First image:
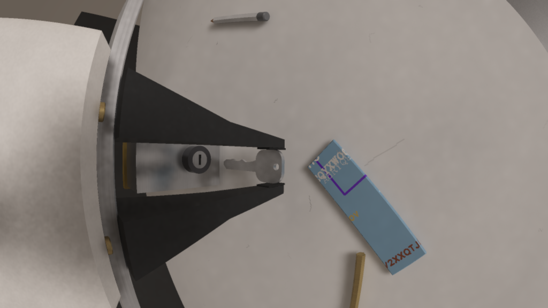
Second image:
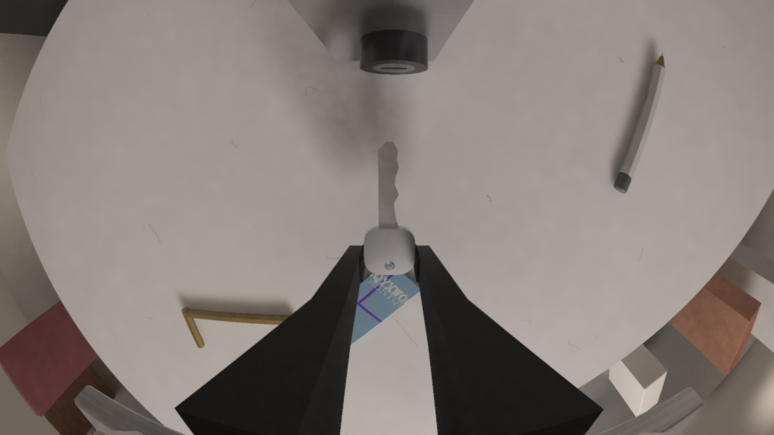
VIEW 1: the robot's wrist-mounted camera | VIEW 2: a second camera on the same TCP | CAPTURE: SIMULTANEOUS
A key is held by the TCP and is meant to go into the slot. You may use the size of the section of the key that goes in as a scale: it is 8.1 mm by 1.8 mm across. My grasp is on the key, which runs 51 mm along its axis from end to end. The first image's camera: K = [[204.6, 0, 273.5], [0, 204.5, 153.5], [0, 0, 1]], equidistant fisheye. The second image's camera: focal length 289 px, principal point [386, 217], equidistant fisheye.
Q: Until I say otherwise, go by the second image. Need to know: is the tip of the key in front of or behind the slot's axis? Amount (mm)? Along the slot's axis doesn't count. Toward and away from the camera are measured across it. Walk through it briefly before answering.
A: The second image: tip at [389, 141], slot at [393, 68]
The first image: tip at [224, 163], slot at [199, 159]
Let g be the gap along the axis, d the offset away from the second image's camera, and s the offset to the right in the second image
s ≈ -1.4 mm
In the second image it looks 26.0 mm out along the axis: 0.98 g + 0.22 d = 26.0
In the first image it looks 18.4 mm out along the axis: 0.54 g + 0.84 d - 0.07 s = 18.4
Solving: g = 25.3 mm, d = 5.5 mm
So: Behind, 5.5 mm
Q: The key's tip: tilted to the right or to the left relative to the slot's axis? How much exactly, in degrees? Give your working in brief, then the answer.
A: Tip at [389, 141]
50 mm back along its center line: [389, 270]
If it were straight, that would be at [388, 270]
The difference has a component of 0.9 px to the right
At about 2.5 px/mm, that's 0.9 / 2.5 = 0.4 mm
Its rear end leans asin(0.4 / 50) = 0° that way
So: 0°
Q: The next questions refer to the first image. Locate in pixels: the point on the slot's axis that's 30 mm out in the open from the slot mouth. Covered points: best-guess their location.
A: [223, 161]
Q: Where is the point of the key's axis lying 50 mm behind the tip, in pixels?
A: [281, 166]
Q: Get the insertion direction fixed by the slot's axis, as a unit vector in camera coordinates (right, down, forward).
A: [-0.80, -0.02, 0.60]
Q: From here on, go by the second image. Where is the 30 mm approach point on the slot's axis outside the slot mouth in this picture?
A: [393, 155]
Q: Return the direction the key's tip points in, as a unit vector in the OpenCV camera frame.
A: [0.00, -0.96, -0.29]
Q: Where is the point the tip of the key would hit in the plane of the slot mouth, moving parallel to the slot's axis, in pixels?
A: [389, 71]
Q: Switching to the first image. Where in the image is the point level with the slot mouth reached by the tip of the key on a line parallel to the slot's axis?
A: [205, 161]
